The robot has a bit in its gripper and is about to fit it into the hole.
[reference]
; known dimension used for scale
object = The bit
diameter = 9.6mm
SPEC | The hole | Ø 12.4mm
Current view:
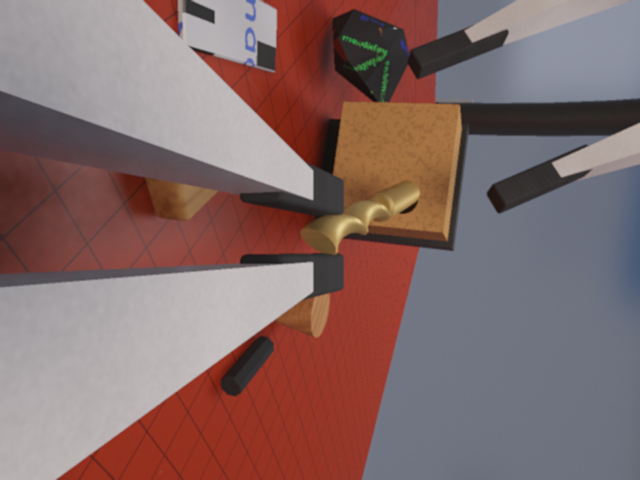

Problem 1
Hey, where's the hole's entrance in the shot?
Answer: (403, 199)
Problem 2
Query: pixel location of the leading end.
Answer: (407, 192)
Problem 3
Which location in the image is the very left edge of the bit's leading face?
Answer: (398, 192)
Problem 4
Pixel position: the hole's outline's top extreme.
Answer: (403, 185)
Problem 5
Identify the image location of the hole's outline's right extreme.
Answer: (418, 198)
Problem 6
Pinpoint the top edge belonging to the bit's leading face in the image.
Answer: (406, 182)
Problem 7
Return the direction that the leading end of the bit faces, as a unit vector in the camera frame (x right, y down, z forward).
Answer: [0.39, -0.23, 0.89]
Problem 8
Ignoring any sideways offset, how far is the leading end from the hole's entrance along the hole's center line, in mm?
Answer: Can't tell exactly when looking along the axis: about 2 to 25 mm. A side view would help.
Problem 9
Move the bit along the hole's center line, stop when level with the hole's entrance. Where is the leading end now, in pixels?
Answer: (413, 201)
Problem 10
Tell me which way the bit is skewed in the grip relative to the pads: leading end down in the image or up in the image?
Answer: up
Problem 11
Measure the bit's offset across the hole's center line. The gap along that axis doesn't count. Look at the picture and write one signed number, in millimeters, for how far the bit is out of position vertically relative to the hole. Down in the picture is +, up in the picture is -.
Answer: +1.1 mm
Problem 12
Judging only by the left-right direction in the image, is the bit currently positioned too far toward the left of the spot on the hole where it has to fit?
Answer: No
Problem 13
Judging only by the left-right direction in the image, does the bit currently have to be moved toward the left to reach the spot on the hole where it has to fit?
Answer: Yes
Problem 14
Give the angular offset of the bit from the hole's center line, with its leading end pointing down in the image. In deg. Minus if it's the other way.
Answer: -19
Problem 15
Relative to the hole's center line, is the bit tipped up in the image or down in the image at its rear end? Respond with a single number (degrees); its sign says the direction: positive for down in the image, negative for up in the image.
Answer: 19
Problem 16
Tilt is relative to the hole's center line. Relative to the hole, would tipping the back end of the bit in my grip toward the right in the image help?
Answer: Yes
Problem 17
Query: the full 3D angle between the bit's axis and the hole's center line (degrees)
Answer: 20
